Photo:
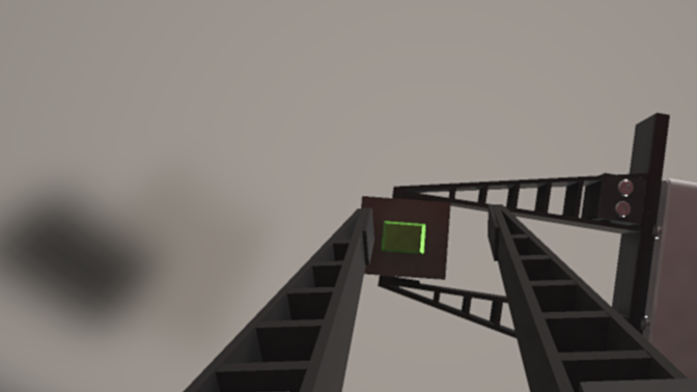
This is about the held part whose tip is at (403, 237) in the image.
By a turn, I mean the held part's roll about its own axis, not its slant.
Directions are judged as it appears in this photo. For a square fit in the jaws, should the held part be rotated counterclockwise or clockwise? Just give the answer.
Clockwise
